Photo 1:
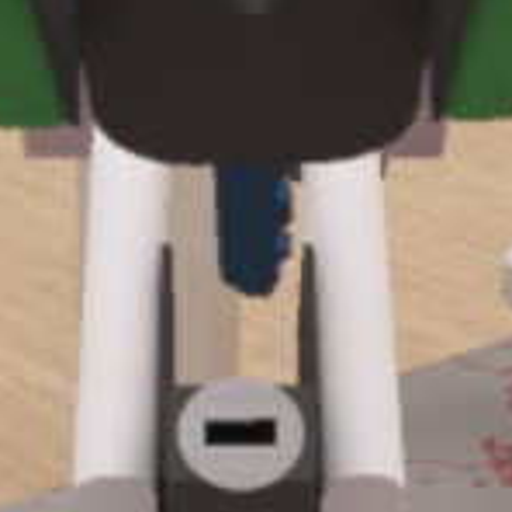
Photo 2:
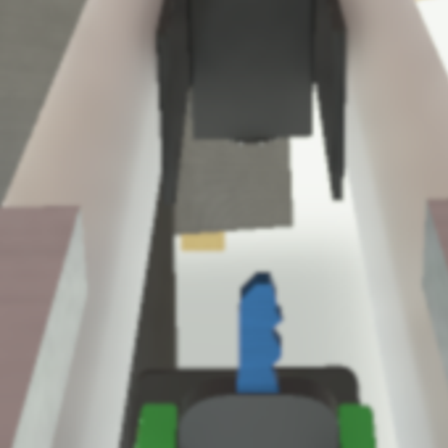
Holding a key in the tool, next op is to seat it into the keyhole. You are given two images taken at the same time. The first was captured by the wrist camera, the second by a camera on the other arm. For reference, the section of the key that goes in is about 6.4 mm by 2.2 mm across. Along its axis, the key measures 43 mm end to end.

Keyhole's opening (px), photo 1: (240, 432)
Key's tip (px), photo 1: (258, 286)
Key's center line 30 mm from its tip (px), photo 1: (254, 57)
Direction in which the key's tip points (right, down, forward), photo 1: [0.01, 0.50, 0.87]
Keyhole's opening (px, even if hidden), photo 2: (252, 114)
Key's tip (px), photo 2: (263, 277)
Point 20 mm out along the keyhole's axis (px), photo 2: (254, 243)
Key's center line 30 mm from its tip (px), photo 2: (258, 437)
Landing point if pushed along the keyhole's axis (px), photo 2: (261, 118)
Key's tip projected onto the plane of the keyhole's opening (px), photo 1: (252, 425)
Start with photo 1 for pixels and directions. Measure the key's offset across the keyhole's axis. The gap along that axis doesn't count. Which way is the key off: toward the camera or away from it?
Away from the camera, 0.8 mm.
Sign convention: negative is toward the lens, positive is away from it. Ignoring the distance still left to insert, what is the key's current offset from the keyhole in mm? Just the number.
0.8
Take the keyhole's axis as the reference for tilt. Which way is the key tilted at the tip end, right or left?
Right
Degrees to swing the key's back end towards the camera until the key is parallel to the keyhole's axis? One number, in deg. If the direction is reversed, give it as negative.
-1.8
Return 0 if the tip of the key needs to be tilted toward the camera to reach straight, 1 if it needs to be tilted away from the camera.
0
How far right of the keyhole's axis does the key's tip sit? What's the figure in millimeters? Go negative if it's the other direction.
1.1
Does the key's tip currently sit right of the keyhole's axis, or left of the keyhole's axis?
Right
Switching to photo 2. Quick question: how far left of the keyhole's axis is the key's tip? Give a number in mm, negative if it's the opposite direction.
-1.2
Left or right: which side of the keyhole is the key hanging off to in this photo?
right
